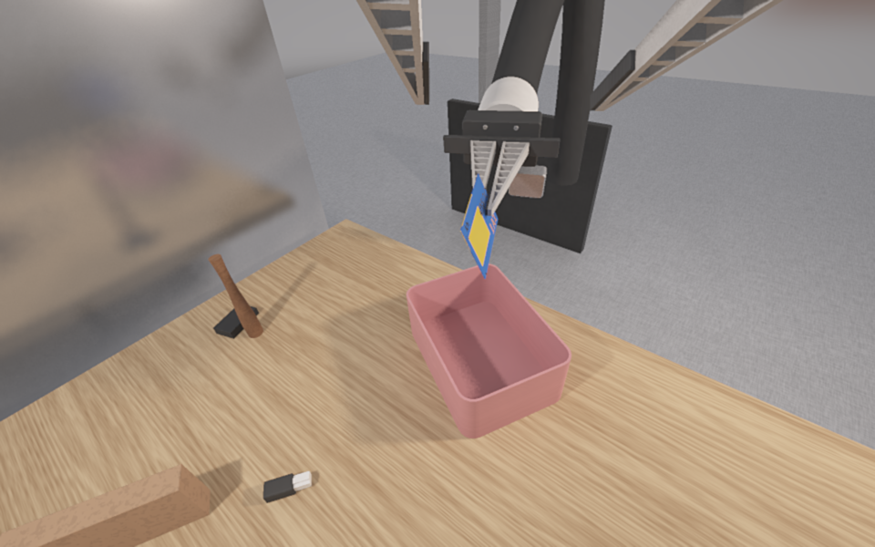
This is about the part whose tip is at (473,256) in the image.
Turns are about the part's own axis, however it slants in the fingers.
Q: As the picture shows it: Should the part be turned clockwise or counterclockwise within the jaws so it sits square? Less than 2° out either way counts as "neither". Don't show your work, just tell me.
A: Clockwise
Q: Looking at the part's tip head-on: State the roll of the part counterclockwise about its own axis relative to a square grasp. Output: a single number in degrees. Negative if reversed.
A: 21
